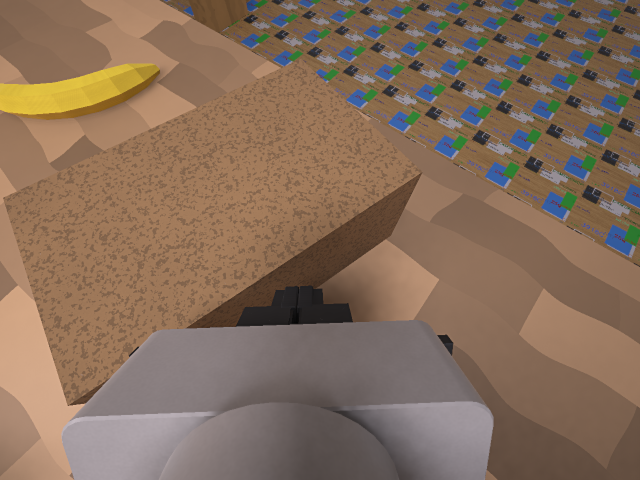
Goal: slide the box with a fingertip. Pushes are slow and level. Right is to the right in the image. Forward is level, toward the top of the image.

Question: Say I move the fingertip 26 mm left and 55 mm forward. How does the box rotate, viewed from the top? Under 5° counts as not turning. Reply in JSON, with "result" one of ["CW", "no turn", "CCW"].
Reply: {"result": "CCW"}
